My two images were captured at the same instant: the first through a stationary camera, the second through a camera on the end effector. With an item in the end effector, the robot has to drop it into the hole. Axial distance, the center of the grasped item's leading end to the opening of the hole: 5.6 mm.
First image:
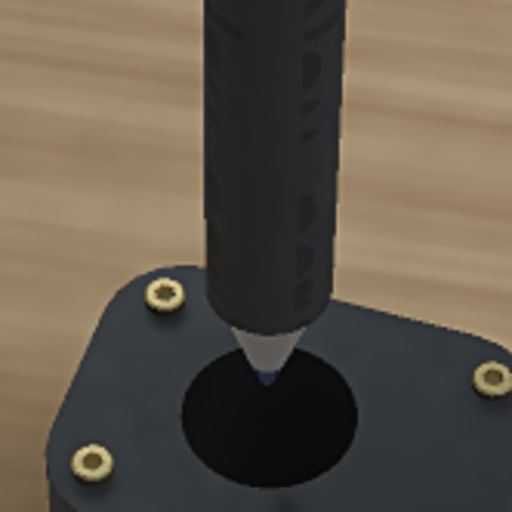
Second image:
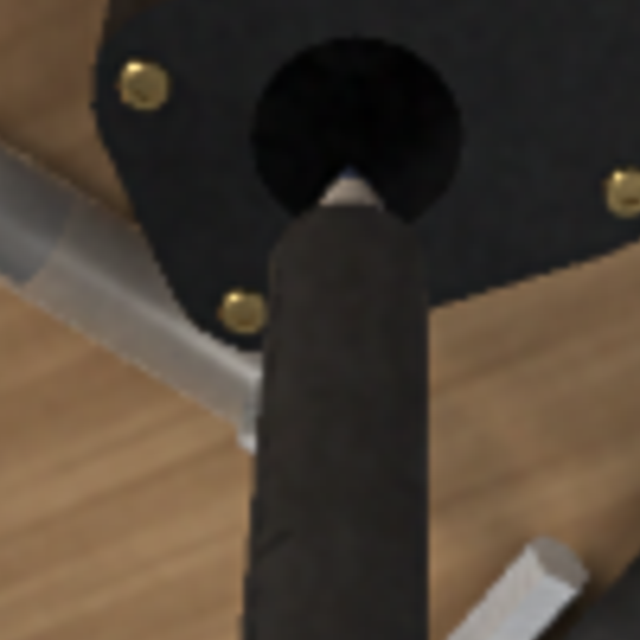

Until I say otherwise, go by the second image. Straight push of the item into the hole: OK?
Yes. It's lined up and straight, so guide it straight in.
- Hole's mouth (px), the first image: (269, 414)
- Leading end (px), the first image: (266, 379)
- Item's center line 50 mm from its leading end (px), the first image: (274, 21)
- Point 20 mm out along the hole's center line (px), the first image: (272, 287)
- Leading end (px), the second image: (351, 176)
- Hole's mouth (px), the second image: (356, 140)
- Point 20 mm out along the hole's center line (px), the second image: (352, 270)
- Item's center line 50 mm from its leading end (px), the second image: (337, 563)
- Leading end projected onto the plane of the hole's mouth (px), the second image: (352, 141)
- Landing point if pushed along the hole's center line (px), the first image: (266, 414)
